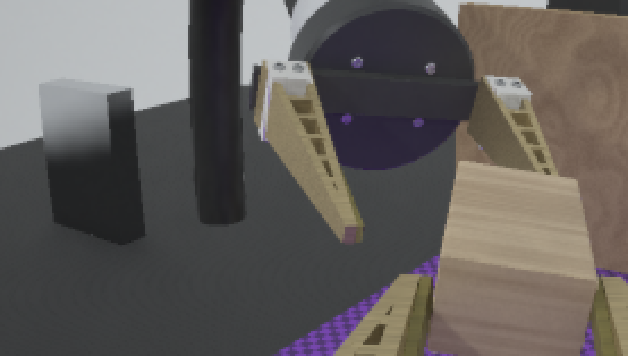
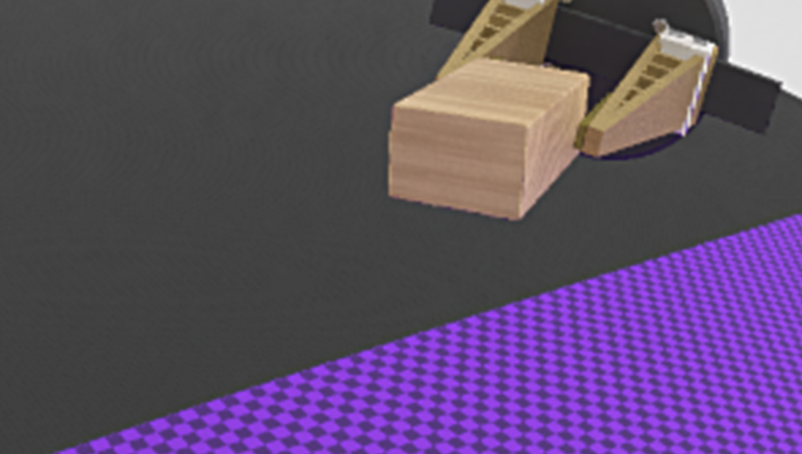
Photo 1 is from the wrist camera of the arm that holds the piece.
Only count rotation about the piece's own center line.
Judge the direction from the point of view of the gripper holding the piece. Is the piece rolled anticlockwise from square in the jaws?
No

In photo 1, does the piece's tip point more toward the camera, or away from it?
Away

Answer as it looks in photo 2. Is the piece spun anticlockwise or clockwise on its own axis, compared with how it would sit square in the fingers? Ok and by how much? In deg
Anticlockwise, 9 deg

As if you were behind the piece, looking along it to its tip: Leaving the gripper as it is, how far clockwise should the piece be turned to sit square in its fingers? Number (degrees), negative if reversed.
-9
